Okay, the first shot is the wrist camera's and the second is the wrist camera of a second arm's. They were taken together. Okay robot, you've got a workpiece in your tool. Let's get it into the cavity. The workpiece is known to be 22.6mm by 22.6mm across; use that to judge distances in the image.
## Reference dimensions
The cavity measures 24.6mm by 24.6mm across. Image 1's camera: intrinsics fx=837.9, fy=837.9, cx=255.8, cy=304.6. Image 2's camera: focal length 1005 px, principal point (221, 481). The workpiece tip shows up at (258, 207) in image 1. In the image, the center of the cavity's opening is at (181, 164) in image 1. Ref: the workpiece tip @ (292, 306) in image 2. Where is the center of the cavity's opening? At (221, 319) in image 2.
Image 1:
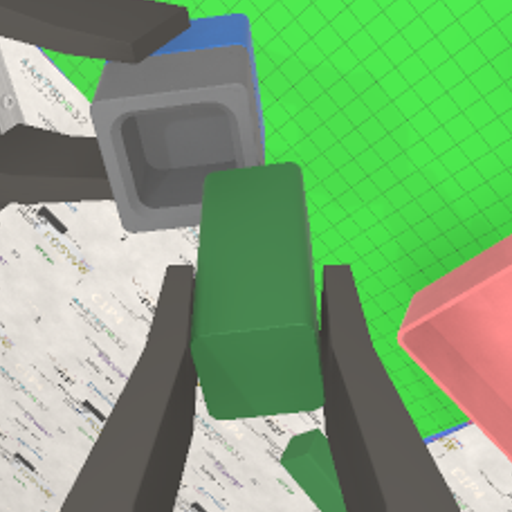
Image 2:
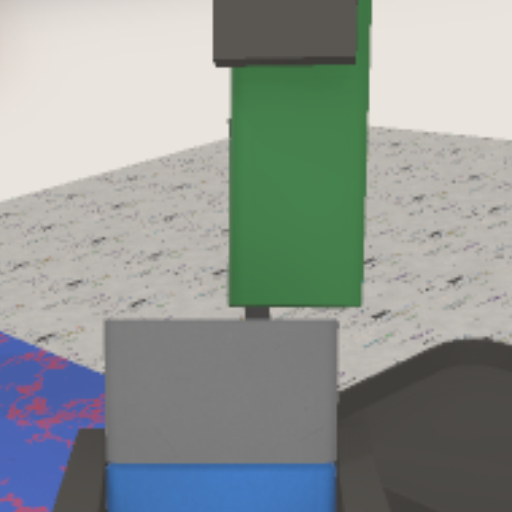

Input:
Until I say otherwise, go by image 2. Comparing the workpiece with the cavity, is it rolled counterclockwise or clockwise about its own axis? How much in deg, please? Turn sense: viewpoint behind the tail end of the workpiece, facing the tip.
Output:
1.1 deg counterclockwise

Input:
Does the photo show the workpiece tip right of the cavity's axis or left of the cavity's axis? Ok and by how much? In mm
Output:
12.1 mm right

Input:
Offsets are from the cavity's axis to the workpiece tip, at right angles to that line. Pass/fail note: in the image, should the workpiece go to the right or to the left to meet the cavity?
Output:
To the left

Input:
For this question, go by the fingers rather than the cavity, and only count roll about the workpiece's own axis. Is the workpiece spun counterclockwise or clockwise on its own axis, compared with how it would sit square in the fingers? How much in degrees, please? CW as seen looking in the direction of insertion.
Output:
8.5 deg counterclockwise

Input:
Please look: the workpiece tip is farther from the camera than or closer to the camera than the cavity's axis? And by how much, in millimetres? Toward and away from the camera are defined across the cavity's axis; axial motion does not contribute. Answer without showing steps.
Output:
16.5 mm farther

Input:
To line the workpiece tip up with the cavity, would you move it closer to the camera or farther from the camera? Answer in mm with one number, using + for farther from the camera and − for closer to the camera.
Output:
-16.5
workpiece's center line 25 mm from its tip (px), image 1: (258, 273)
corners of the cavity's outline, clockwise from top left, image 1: (115, 121), (226, 108), (242, 203), (140, 215)
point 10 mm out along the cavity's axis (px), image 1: (178, 187)
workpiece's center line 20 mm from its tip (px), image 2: (294, 191)
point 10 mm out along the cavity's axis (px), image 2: (221, 256)
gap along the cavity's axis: 2.3 mm
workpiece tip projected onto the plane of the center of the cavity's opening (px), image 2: (291, 319)
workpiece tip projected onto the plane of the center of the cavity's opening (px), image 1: (258, 202)

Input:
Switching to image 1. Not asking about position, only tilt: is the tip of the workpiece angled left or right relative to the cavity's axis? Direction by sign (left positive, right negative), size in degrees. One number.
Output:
0.2

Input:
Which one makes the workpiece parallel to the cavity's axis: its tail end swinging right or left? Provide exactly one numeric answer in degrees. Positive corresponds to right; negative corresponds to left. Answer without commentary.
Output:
-0.2
